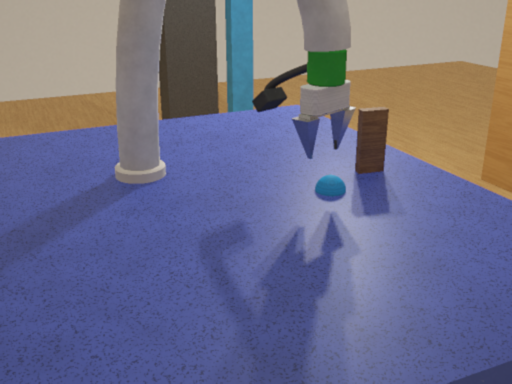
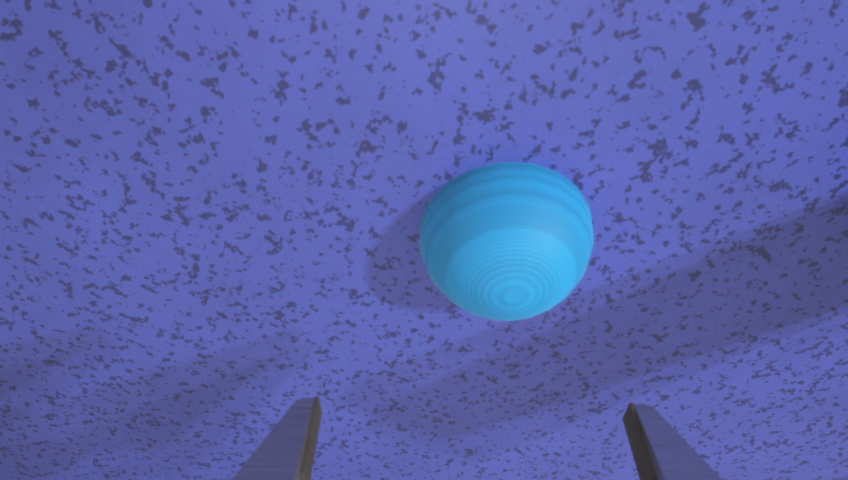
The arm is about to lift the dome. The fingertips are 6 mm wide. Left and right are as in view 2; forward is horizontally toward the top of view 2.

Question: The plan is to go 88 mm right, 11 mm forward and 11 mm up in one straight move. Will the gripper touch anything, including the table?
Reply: Yes.
